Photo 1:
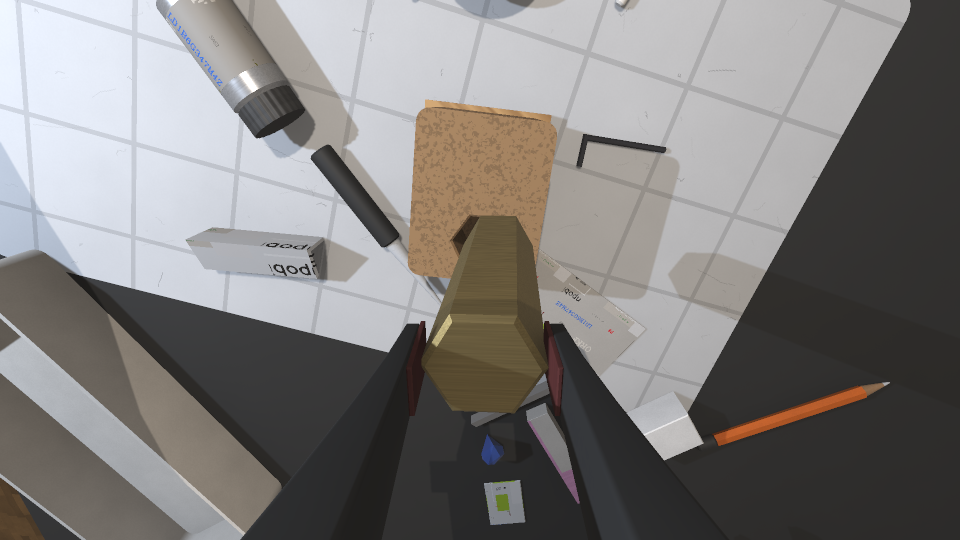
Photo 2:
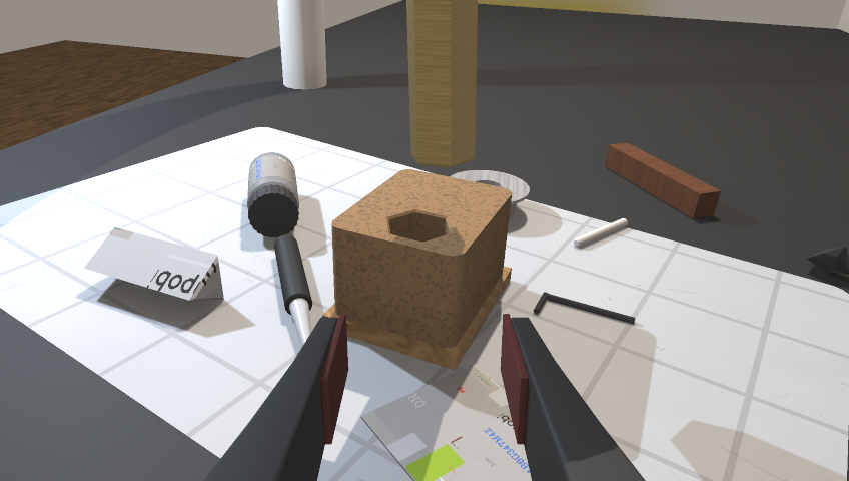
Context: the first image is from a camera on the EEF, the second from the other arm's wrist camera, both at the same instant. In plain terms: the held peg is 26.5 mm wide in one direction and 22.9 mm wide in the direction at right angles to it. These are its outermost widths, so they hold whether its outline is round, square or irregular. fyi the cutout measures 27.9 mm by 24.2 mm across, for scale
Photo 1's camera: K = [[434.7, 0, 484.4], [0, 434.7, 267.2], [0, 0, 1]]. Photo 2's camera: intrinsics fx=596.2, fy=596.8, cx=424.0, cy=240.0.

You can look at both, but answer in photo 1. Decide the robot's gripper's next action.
Tilt the held peg's rear end 3.5 deg right, pivoting on its leading end. Turn it 6.7 deg clockwise, as seen from its rear end. Shift the held peg 6.3 mm left and 8.5 mm farther from the camera. Then guide it straight in.
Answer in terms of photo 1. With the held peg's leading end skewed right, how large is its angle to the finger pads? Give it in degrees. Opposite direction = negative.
3.7
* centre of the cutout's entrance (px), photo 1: (483, 244)
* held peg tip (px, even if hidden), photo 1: (498, 244)
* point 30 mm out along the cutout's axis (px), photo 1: (482, 267)
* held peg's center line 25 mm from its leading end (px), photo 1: (495, 266)
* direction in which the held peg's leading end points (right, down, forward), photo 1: [0.06, -0.34, 0.94]
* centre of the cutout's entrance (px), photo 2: (419, 224)
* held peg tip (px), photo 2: (442, 158)
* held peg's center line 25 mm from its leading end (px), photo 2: (441, 96)
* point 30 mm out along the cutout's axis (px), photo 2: (421, 156)
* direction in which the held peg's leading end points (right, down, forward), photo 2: [0.02, 0.89, 0.45]
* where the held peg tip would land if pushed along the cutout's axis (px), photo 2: (438, 218)
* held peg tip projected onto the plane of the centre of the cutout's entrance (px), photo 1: (496, 225)
